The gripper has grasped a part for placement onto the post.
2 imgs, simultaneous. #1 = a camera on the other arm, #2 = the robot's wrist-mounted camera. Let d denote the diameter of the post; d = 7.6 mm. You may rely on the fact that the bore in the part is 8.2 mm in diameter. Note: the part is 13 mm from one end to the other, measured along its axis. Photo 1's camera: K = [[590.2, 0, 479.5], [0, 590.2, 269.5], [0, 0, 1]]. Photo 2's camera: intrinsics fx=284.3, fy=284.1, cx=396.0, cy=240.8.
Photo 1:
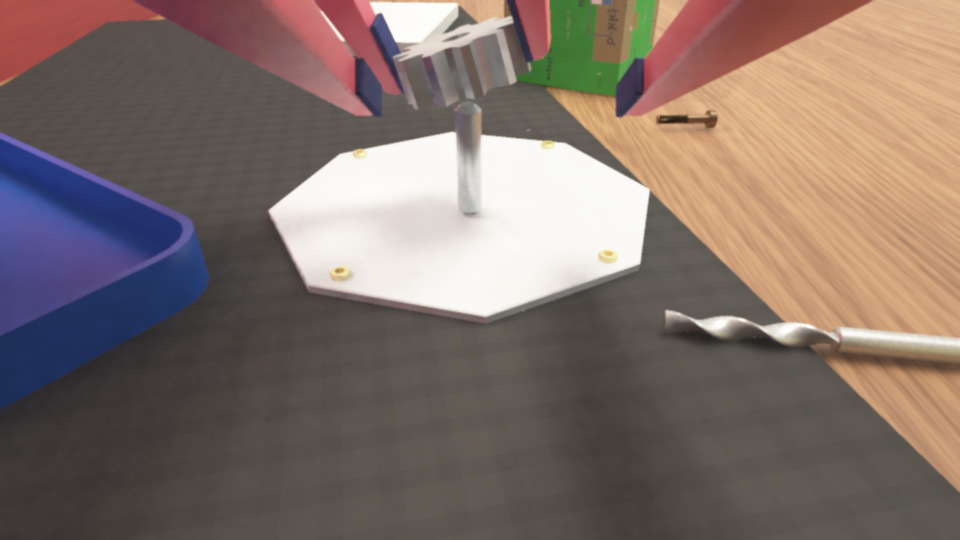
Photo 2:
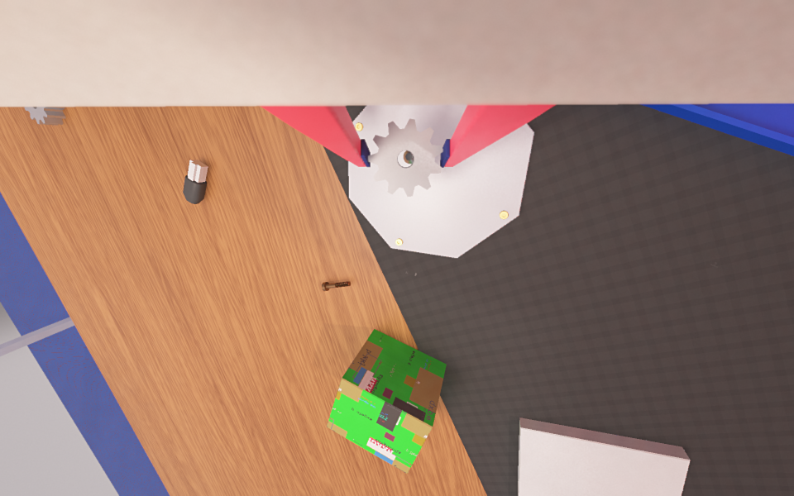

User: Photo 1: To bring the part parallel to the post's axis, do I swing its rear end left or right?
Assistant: right
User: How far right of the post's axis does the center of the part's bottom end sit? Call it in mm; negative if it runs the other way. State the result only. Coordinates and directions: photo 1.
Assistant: +0.5
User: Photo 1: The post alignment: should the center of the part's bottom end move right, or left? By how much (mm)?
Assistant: 0.5 mm left
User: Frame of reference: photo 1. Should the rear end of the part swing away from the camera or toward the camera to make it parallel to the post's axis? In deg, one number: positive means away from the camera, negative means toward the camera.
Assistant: -3
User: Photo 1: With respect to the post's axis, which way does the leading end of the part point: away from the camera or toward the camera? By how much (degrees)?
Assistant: 3° toward
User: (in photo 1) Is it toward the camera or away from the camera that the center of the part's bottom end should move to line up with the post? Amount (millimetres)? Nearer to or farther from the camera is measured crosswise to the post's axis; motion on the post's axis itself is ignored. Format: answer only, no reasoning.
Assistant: 0.8 mm toward
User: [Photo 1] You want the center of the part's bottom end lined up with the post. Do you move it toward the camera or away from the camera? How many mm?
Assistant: 0.8 mm toward
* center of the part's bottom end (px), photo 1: [469, 84]
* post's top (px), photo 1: [467, 103]
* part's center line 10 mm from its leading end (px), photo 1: [458, 48]
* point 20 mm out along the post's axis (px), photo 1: [466, 28]
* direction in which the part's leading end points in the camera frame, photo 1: [0.28, 0.83, 0.48]
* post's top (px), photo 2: [408, 156]
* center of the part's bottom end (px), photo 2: [405, 158]
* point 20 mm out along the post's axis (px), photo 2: [397, 157]
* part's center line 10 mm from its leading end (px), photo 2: [405, 159]
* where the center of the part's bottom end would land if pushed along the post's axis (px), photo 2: [408, 158]
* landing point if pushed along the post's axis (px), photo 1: [469, 102]
